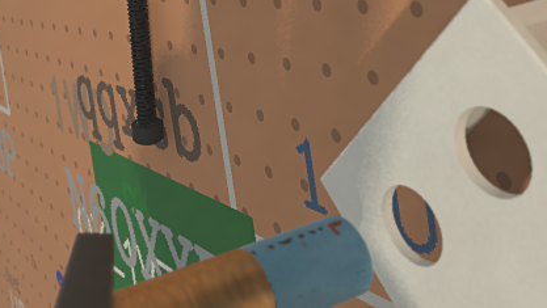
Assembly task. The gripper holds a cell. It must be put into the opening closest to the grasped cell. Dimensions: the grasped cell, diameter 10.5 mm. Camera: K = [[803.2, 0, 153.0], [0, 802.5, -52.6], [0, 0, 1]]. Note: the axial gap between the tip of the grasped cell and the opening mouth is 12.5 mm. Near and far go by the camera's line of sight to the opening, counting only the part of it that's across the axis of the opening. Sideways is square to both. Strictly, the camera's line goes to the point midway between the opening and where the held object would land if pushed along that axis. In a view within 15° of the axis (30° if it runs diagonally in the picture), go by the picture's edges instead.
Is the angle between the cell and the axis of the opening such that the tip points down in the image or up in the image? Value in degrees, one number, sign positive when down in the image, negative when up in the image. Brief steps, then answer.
Tip at [347, 253]
20 mm back along its center line: [222, 301]
If it were straight, that would be at [222, 306]
The difference has a component of 4.3 px up in the image
At about 8.86 px/mm, that's 4.3 / 8.86 = 0.5 mm
Its back end leans asin(0.5 / 20) = 1° that way, so its tip points down in the image
=> 1
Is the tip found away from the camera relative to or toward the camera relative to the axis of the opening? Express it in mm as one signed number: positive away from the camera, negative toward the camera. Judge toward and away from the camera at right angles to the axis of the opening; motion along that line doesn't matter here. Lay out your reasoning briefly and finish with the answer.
Tip at [347, 253], opening at [410, 225]
Gap along the axis ≈ 12.5 mm
Pushed straight in, it lands at [415, 225]
Its miss has a component of 3.9 px toward the camera
Scale that way ≈ 4.38 px/mm
Offset = 3.9 / 4.38 = 0.9 mm
=> -0.9
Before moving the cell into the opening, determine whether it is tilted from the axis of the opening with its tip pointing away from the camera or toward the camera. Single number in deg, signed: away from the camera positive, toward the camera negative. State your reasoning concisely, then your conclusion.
If it were straight, the cell would be seen about 57° from end-on
It's seen about 55° from end-on
Its back end leans 57 - 55 = 2° toward the camera, so its tip points away from the camera
=> 2
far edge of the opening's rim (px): [388, 234]
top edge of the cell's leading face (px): [331, 217]
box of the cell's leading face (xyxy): [322, 215, 373, 292]
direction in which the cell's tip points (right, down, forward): [0.88, -0.12, 0.46]
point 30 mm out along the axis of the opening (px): [235, 298]
